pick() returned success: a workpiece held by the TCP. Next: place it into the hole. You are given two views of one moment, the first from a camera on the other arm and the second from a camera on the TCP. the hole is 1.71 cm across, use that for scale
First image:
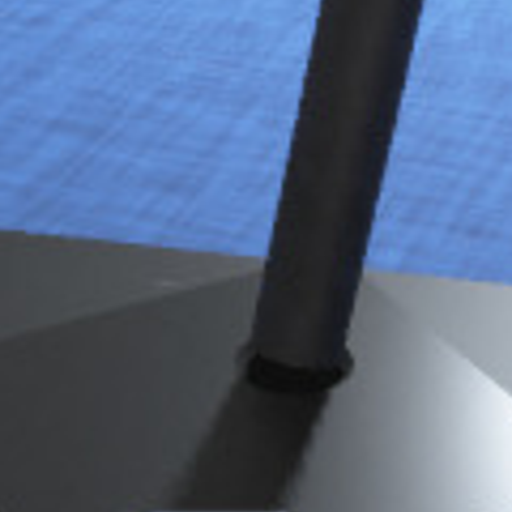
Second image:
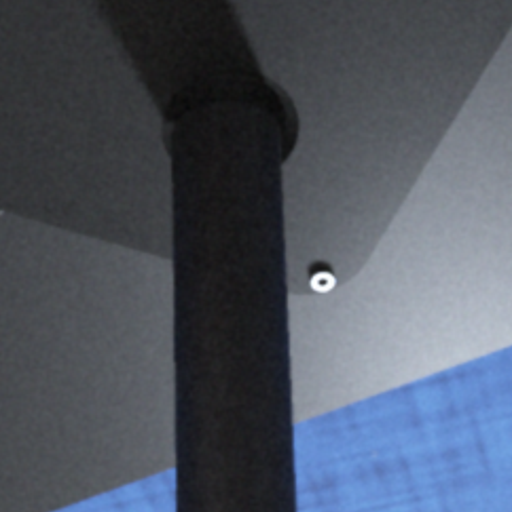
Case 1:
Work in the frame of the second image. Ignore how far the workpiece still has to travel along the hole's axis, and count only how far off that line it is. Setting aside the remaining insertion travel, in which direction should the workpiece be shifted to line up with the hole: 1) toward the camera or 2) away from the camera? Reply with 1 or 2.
2
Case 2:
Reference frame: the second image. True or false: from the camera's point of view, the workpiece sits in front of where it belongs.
True
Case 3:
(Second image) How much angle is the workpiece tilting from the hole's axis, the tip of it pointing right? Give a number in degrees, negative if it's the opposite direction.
1
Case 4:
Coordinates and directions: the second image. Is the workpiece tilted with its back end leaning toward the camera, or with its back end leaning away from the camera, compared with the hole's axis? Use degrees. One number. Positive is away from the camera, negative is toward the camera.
18
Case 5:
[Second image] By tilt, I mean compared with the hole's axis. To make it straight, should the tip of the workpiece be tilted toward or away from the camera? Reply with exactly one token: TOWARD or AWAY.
AWAY
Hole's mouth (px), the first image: (293, 362)
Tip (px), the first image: (295, 352)
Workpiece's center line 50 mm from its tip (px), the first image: (358, 62)
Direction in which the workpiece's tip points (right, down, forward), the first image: [-0.22, 0.90, 0.38]
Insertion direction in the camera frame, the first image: [-0.03, 0.79, 0.61]
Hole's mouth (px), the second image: (230, 129)
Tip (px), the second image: (225, 136)
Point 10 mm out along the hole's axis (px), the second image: (231, 169)
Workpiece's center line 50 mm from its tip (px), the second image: (234, 436)
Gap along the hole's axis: 2.7 mm
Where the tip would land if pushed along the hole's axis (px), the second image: (225, 125)
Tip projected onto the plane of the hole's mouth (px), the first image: (294, 365)
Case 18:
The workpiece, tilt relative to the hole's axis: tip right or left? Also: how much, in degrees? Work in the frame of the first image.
Left, 11 degrees
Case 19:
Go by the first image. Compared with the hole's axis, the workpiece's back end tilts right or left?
Right
